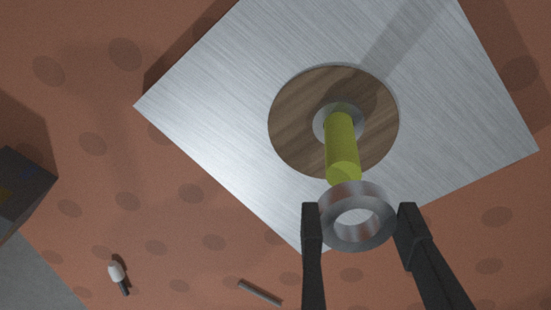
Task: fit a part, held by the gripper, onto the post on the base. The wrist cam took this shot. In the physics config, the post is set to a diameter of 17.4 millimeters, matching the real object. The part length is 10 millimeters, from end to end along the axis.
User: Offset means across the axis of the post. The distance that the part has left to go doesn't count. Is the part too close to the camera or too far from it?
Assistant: Too close
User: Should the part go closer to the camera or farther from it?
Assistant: Farther
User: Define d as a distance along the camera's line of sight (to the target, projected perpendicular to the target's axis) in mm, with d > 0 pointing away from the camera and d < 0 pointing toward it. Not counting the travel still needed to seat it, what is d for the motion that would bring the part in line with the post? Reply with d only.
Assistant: 2.2
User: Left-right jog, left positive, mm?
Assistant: 2.1 mm
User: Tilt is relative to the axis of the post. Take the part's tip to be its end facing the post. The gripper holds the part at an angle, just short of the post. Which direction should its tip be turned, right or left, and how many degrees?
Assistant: Right, 5 degrees
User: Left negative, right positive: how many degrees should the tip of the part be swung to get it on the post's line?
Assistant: 5°
